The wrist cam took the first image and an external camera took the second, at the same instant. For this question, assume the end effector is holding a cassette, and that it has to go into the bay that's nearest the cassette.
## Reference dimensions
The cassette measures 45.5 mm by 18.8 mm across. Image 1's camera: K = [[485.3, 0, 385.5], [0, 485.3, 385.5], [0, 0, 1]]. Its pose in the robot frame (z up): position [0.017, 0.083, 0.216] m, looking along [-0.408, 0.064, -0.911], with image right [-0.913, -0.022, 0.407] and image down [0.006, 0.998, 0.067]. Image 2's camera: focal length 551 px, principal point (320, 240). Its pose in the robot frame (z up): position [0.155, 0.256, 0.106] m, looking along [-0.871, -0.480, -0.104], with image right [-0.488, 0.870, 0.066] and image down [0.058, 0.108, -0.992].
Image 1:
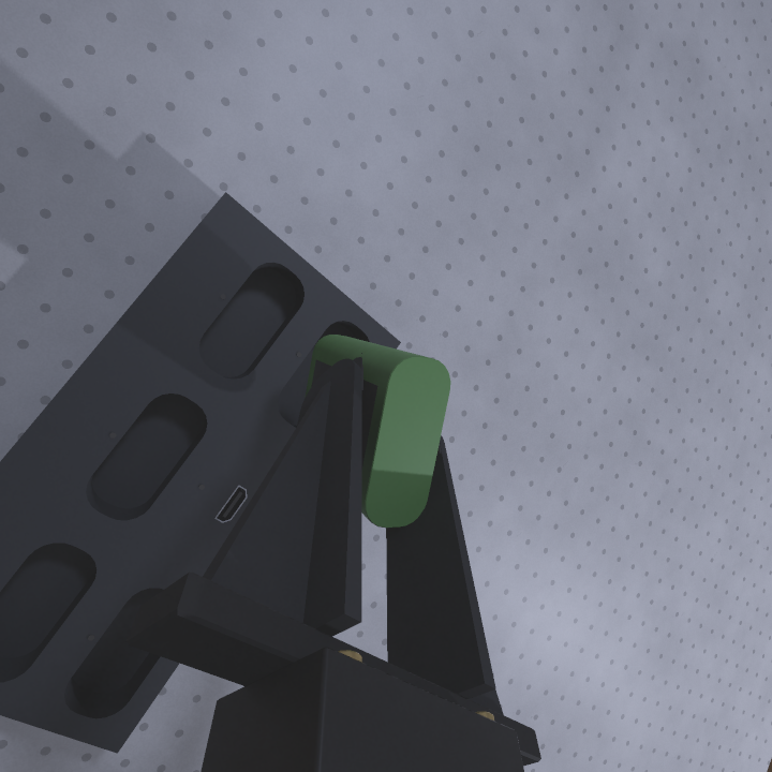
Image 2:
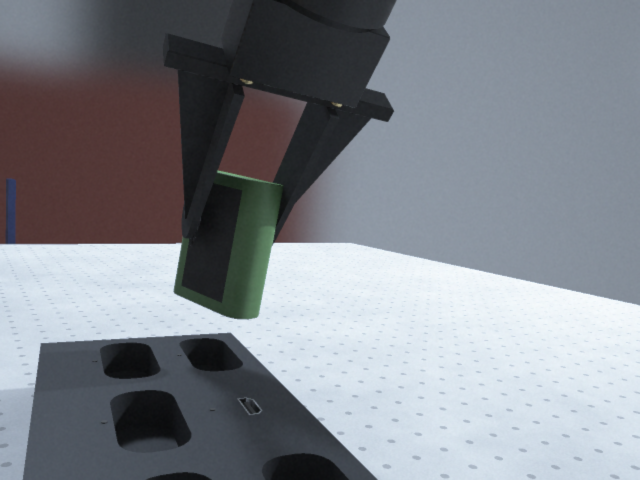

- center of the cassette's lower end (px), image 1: (329, 397)
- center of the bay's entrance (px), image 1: (325, 375)
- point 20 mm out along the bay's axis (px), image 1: (341, 377)
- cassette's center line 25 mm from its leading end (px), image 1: (357, 413)
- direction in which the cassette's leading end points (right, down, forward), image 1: [-0.45, -0.19, 0.87]
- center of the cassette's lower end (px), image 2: (214, 303)
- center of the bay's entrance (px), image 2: (209, 353)
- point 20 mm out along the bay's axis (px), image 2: (211, 311)
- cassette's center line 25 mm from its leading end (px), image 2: (224, 249)
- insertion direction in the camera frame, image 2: [-0.07, 0.99, 0.10]
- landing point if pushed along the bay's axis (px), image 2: (212, 359)
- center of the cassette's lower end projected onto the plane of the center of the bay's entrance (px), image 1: (310, 391)
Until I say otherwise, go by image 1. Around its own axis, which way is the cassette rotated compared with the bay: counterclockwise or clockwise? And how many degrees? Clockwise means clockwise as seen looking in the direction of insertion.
counterclockwise, 28.6°
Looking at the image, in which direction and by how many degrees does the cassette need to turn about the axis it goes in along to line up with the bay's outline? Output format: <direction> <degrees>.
clockwise 28.6
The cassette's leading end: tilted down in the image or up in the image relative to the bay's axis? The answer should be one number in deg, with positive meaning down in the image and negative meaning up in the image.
-6.1
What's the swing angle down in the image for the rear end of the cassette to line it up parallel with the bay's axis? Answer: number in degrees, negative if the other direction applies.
-6.1
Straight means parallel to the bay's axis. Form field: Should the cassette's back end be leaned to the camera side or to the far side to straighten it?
The back end should be leaned 4.5° to the camera side.
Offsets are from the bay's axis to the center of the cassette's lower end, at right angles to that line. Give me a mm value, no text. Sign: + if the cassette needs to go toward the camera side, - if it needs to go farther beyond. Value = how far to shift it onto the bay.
-4.7
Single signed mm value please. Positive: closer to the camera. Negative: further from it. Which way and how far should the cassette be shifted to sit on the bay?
-4.7
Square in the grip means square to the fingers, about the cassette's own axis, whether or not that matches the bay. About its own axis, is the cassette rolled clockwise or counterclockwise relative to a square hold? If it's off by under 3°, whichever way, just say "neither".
counterclockwise
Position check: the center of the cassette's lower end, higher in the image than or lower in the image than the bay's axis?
lower
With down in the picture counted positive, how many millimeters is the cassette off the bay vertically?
8.0 mm
